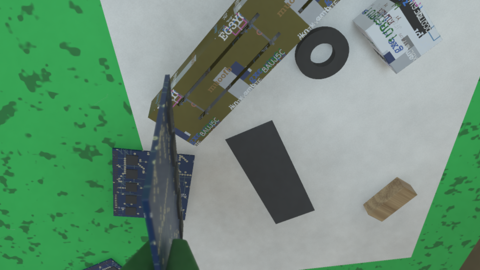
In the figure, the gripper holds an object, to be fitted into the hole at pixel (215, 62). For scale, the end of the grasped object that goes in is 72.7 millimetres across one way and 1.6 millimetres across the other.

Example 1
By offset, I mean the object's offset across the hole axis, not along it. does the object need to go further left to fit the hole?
no

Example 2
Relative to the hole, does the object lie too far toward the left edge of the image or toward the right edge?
It lies too far toward the left edge.

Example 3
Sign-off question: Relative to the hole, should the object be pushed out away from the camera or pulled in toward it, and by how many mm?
In toward the camera, 9.3 mm

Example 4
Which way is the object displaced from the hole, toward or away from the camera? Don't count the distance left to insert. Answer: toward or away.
away

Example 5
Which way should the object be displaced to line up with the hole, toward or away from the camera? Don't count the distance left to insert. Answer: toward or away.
toward

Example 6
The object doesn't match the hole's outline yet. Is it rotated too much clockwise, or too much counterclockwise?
It's rotated too much counterclockwise.
